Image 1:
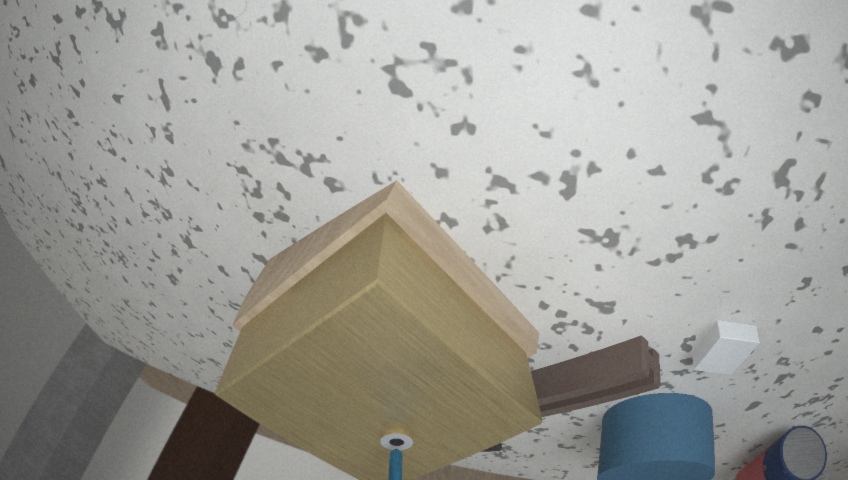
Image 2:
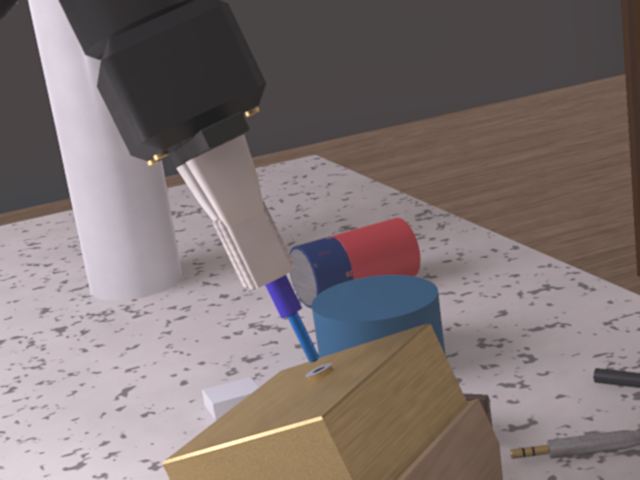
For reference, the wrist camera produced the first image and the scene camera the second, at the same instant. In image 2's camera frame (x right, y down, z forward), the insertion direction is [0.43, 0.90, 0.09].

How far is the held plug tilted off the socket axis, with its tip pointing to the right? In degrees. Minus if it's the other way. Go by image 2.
0.1
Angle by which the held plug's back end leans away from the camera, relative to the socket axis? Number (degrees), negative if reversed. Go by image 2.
-0.3
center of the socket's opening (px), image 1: (396, 442)
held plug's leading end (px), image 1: (396, 451)
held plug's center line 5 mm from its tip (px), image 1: (395, 465)
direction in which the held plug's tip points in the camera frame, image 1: [0.00, -0.52, 0.85]
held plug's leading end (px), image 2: (314, 360)
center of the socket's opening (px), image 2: (318, 369)
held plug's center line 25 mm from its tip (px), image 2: (282, 294)
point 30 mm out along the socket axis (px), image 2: (280, 289)
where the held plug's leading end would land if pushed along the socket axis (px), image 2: (319, 369)
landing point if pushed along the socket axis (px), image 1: (396, 442)
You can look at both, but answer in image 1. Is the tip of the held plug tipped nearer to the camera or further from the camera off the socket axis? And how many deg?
further, 0.1°
